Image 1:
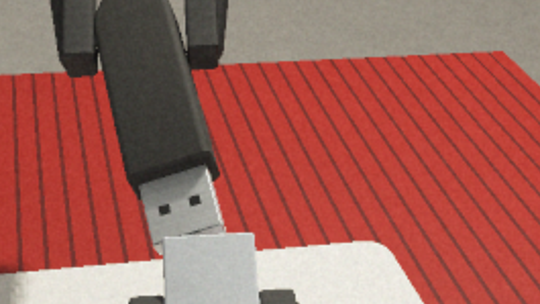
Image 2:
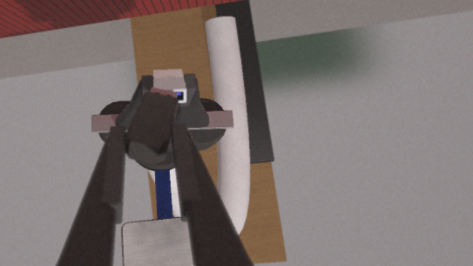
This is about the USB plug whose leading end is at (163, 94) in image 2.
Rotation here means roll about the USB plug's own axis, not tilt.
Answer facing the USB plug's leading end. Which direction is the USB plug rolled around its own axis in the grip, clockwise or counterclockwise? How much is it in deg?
counterclockwise, 11 degrees
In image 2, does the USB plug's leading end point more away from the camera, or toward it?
away
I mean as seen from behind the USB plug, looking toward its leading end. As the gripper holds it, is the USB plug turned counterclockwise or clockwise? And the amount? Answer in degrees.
clockwise, 11 degrees
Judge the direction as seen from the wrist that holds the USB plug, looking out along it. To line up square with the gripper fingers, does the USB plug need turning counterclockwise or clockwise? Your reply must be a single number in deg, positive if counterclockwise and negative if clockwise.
11
